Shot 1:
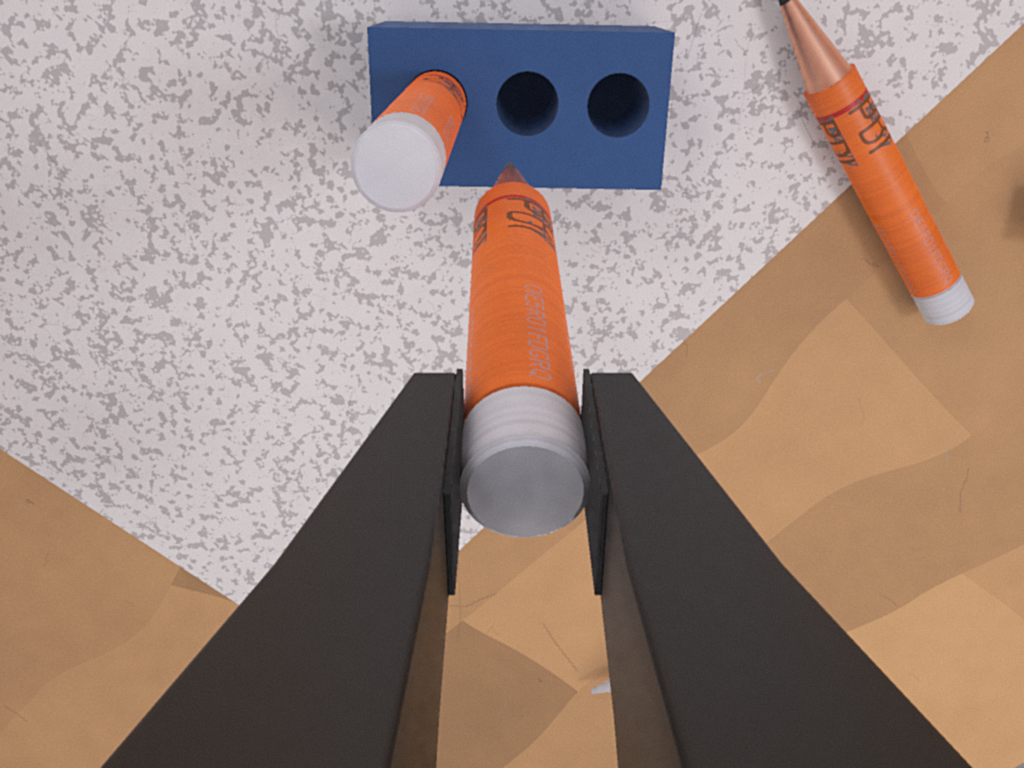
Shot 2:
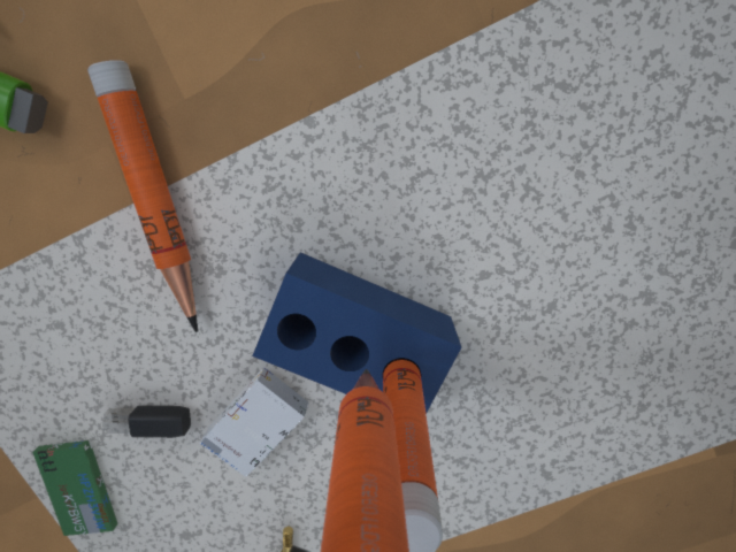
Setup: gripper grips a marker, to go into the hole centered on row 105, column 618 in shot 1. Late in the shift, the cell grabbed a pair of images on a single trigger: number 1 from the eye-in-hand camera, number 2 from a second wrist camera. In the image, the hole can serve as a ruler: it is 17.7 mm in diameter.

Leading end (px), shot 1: [509, 165]
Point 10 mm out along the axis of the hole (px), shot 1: [622, 110]
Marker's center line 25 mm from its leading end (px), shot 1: [511, 200]
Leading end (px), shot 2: [366, 371]
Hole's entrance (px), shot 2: [296, 332]
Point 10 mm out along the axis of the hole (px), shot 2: [292, 341]
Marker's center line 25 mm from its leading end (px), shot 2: [366, 397]
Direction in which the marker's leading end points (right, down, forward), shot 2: [0.00, -0.16, 0.99]
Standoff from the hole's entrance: 33 mm
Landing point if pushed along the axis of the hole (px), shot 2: [368, 337]
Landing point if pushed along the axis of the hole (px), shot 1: [510, 143]
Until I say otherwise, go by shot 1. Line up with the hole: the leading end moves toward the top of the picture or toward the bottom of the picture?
Up
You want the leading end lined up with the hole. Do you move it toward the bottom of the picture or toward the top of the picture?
Up
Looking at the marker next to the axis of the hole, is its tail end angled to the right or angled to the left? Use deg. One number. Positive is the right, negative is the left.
1.0
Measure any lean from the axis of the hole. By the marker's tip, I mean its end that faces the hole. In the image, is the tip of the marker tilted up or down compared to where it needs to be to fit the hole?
up
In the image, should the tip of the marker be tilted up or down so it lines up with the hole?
down
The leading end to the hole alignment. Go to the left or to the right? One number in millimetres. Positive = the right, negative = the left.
31
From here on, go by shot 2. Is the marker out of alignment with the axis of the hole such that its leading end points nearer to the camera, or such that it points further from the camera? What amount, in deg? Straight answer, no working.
7.3° further
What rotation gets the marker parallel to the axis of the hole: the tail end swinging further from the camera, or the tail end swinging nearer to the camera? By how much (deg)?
7.3° further
